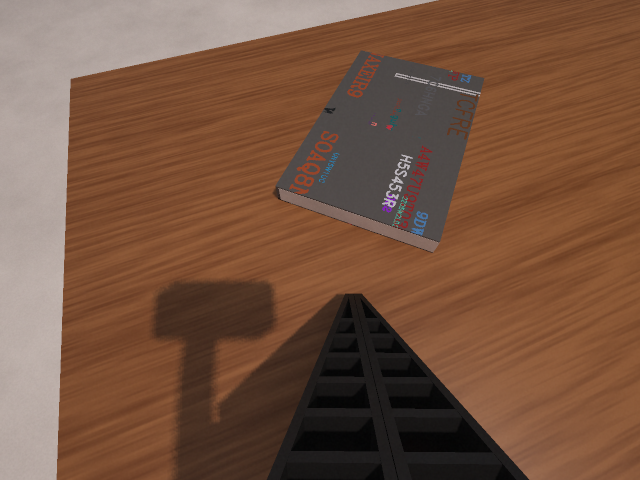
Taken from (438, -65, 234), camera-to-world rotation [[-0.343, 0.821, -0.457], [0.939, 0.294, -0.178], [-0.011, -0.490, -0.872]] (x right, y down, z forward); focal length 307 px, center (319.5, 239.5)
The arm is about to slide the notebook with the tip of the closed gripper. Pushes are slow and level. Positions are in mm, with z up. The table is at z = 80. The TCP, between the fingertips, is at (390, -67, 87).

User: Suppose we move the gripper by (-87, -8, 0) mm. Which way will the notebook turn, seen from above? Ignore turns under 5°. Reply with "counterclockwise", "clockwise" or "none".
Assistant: none

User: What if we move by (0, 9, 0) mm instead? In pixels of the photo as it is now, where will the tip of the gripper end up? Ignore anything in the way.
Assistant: (371, 313)

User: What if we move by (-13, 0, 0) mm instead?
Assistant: (360, 282)
